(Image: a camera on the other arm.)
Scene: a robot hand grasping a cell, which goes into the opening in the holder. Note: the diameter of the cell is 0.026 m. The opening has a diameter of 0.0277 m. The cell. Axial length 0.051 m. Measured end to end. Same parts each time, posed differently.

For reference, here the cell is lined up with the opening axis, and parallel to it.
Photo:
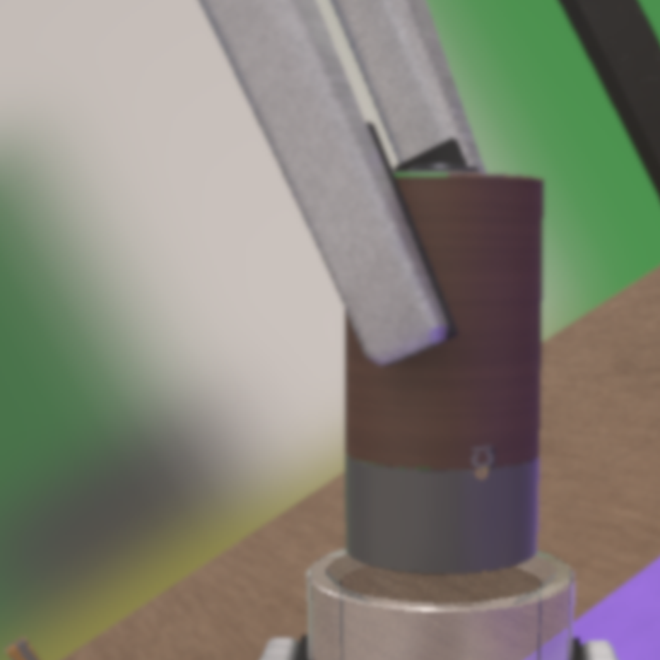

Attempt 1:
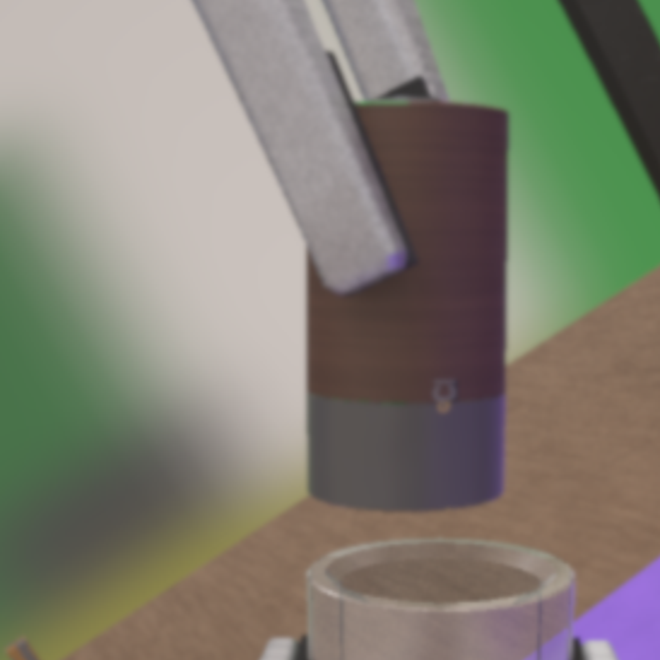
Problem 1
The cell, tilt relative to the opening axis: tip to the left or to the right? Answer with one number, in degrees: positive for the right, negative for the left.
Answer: 0.0

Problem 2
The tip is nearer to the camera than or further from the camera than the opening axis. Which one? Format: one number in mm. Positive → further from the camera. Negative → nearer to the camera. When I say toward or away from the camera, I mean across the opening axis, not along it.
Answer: -2.3

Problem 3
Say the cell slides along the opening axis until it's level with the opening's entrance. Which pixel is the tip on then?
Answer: (405, 574)

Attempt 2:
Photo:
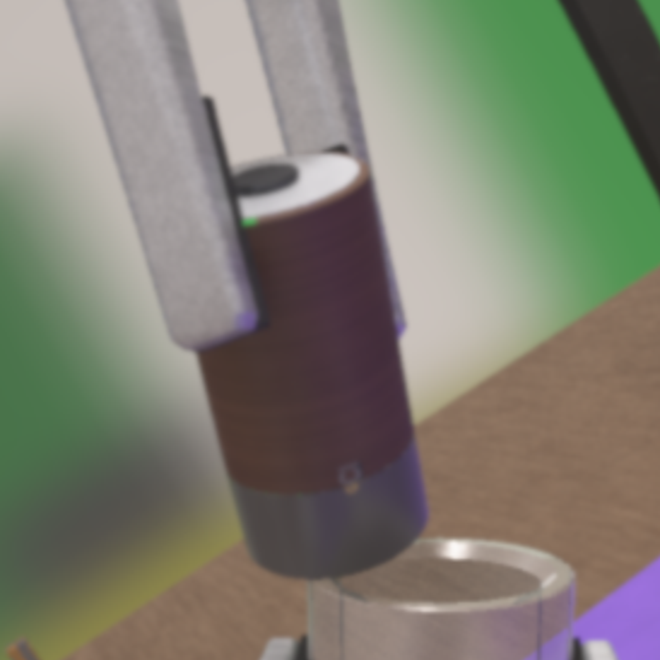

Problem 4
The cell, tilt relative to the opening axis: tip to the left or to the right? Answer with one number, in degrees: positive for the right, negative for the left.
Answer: 9.3

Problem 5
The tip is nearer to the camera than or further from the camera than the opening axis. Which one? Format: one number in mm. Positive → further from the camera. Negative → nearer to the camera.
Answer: 5.6

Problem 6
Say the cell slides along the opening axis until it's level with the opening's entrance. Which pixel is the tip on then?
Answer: (337, 559)

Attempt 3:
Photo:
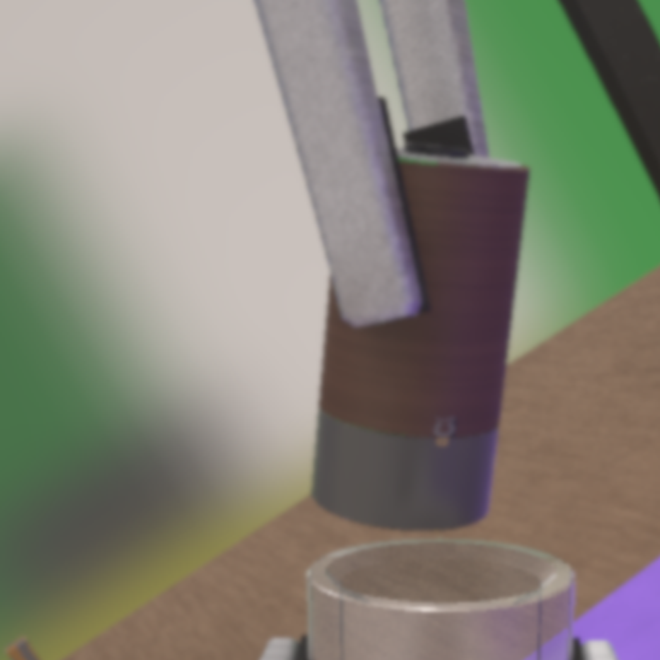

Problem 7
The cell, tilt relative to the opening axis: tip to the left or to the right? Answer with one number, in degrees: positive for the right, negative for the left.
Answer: -5.6

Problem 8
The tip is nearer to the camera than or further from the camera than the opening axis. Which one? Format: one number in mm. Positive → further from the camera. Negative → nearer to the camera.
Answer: 14.0

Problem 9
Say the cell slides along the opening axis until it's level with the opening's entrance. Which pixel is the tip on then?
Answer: (399, 544)

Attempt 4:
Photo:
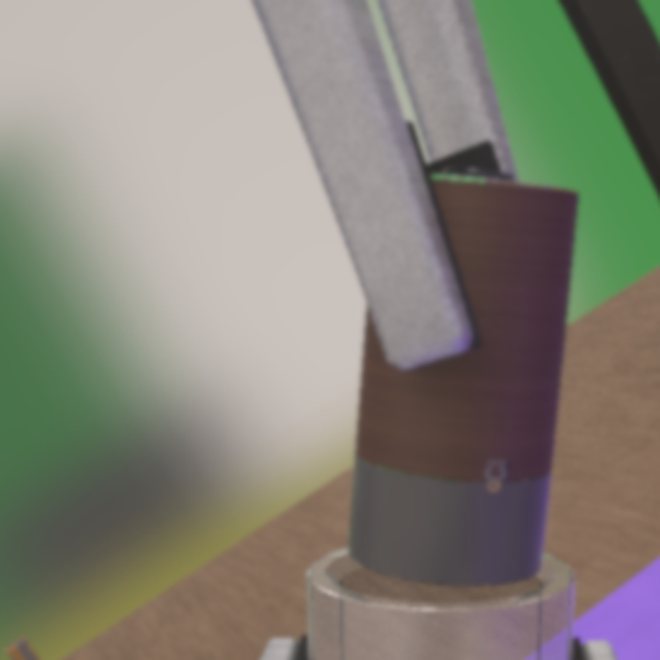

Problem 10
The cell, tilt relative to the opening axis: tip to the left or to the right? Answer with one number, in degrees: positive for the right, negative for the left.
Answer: -4.5

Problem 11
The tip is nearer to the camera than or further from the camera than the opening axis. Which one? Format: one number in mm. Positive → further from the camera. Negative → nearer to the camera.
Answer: -2.5

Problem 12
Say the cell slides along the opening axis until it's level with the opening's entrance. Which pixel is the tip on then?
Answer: (444, 574)

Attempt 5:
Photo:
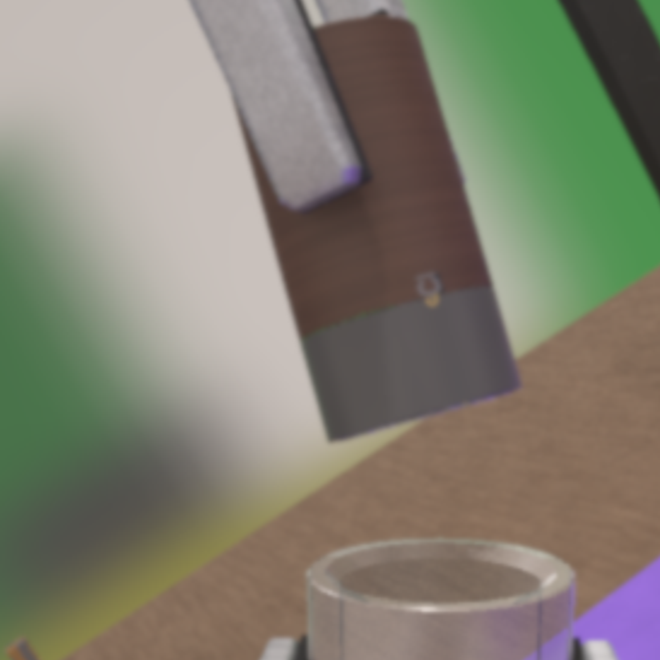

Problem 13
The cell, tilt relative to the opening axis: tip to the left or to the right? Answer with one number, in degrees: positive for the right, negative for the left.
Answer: 16.4

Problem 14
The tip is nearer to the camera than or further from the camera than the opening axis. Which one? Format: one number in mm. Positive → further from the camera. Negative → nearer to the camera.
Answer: -5.3

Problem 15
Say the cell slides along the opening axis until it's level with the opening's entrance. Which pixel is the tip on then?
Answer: (425, 580)

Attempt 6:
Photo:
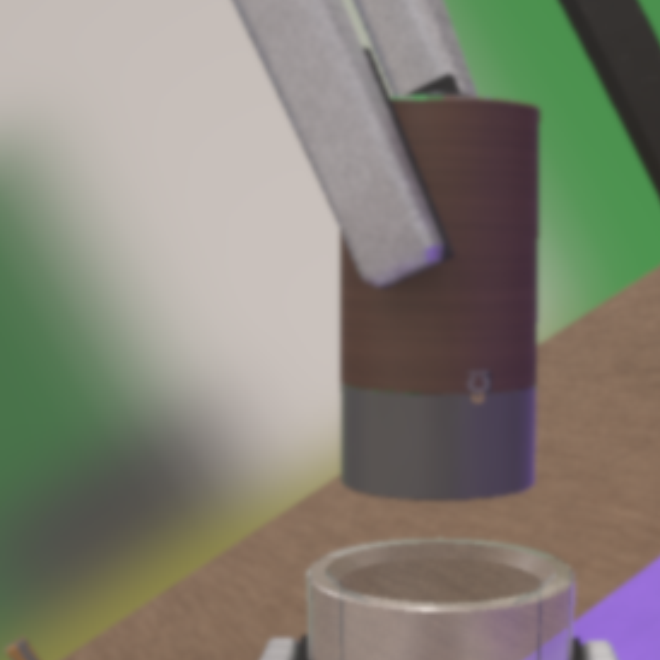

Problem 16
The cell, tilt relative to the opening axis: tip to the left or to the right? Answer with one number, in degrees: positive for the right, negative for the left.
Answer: 0.0

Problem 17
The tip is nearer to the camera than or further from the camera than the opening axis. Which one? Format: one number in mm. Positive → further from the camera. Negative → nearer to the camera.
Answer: 0.2

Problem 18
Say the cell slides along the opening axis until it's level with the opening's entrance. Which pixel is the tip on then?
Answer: (437, 569)

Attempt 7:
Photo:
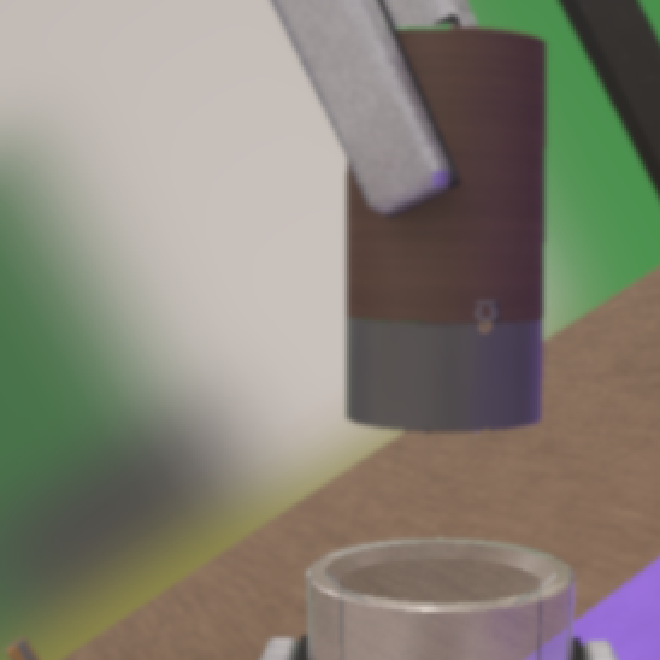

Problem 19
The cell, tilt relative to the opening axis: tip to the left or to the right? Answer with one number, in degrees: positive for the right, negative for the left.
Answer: -0.1

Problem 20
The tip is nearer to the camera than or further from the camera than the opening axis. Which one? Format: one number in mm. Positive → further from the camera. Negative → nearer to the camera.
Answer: -0.1

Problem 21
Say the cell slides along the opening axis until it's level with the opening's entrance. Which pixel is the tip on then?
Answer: (442, 570)
